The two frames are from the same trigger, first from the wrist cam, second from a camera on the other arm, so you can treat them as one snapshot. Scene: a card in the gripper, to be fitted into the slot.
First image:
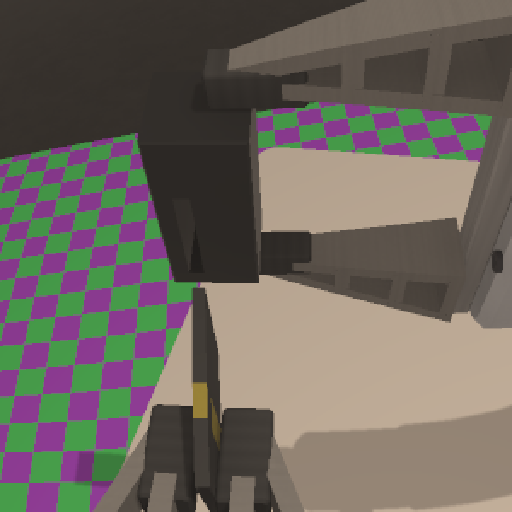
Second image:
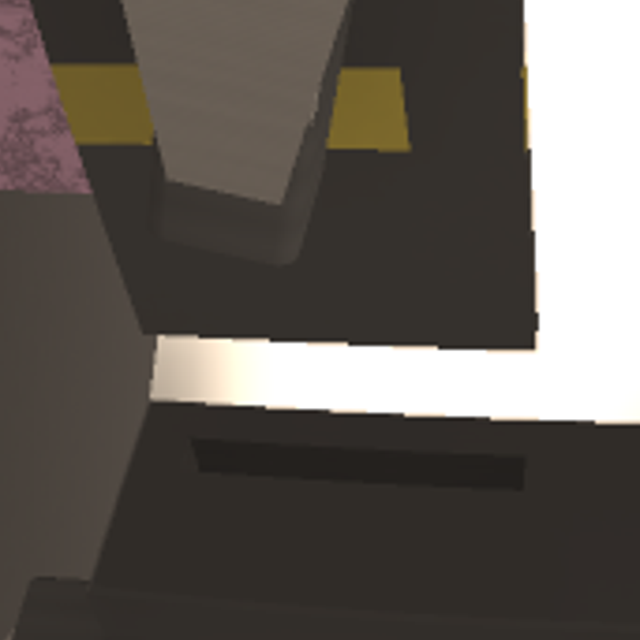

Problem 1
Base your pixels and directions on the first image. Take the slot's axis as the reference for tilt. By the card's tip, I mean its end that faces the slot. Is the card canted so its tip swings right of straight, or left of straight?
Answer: Left
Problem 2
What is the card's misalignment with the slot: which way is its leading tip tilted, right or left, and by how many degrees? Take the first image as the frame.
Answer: Left, 5.3 degrees
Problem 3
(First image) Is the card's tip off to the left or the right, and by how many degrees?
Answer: The left, 5.3°
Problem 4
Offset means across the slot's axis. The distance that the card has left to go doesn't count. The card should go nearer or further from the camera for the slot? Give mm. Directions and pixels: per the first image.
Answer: Further, 3 mm.
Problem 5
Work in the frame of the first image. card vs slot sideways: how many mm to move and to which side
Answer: 5 mm, left
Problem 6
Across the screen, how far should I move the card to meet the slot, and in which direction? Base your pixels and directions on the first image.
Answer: 5 mm to the left
